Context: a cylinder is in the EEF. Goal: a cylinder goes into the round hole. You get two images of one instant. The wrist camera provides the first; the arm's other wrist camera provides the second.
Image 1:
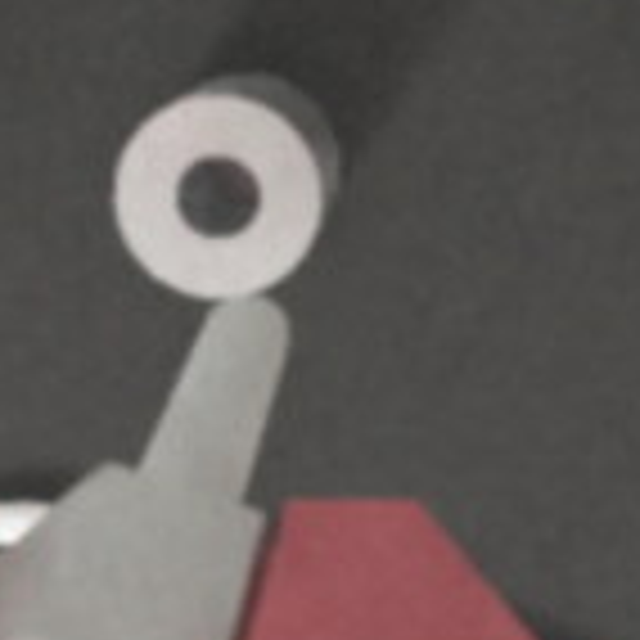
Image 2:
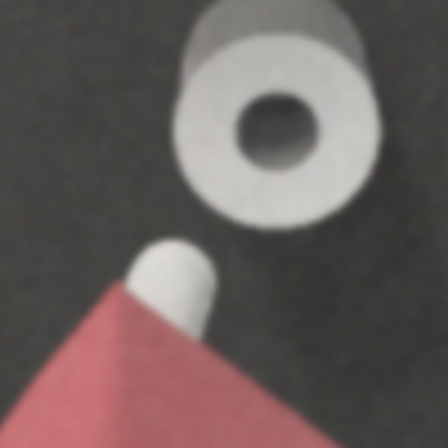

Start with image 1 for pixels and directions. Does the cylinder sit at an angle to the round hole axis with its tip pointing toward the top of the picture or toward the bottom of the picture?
Up
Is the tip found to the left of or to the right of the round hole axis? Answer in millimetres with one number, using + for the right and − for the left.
7.3
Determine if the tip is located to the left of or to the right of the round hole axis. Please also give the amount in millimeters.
7.3 mm right
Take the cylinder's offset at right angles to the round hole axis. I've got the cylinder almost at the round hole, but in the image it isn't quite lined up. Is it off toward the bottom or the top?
bottom
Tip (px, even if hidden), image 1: (248, 330)
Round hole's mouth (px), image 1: (218, 197)
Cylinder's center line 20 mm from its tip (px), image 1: (211, 428)
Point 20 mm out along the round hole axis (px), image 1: (183, 236)
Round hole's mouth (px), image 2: (277, 132)
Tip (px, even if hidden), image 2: (174, 278)
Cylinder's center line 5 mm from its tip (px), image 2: (166, 300)
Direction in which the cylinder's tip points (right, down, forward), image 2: [-0.02, -0.21, 0.98]
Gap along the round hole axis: 31.2 mm
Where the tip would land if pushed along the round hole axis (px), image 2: (189, 153)
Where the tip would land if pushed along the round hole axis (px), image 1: (290, 252)
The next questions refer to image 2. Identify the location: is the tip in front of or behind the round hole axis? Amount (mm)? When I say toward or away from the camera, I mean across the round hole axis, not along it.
2.6 mm behind
